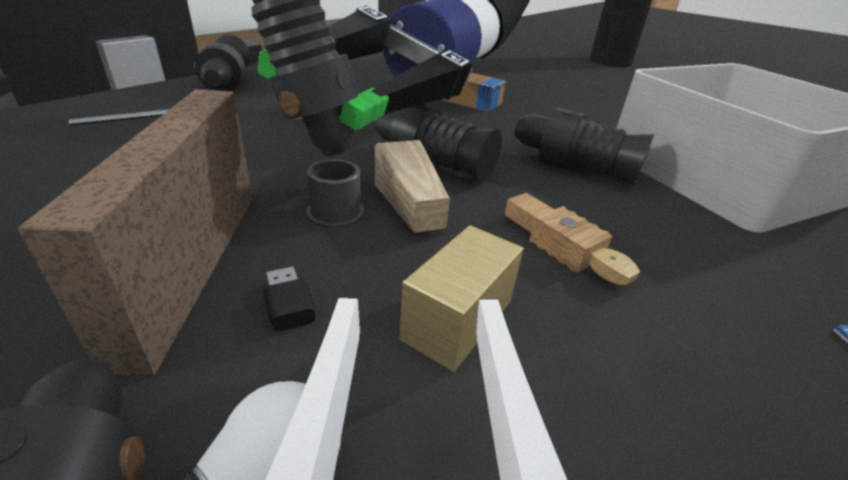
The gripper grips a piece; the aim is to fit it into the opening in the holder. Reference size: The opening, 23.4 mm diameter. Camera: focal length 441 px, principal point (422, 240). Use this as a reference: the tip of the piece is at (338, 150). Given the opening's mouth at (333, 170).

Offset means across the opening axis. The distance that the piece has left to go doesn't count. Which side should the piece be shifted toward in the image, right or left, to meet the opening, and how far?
Left, 3.2 mm

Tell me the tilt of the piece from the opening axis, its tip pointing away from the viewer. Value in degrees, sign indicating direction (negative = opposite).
-11.2

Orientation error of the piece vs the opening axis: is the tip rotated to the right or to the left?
right

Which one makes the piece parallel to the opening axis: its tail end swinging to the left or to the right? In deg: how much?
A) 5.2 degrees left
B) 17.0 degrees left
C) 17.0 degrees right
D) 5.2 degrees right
C

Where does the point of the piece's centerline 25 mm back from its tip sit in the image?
(321, 103)

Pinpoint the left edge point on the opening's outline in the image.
(311, 170)

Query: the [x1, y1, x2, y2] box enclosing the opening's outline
[311, 160, 355, 180]

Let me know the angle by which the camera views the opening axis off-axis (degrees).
63.5 degrees

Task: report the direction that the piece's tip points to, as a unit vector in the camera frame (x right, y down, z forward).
[0.26, 0.86, 0.45]

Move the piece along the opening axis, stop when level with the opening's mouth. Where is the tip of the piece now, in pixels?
(339, 169)
